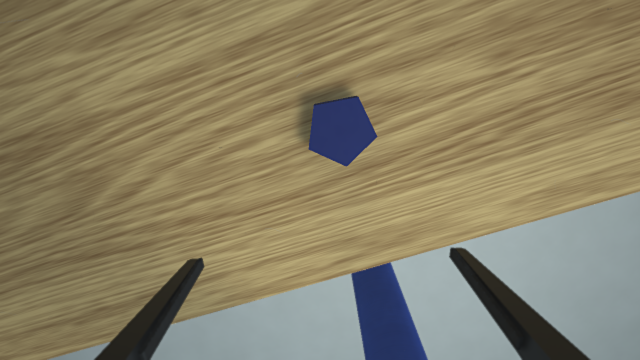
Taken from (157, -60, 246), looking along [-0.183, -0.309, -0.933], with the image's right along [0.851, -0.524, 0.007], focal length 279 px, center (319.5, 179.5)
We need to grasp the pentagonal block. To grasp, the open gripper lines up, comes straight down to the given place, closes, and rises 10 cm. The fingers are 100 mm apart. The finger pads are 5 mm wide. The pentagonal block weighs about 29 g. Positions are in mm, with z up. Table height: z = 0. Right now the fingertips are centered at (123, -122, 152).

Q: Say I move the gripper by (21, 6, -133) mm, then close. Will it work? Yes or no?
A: No

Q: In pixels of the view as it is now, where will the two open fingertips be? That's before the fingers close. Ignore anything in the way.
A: (279, 144) and (399, 139)

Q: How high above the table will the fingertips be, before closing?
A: 19 mm
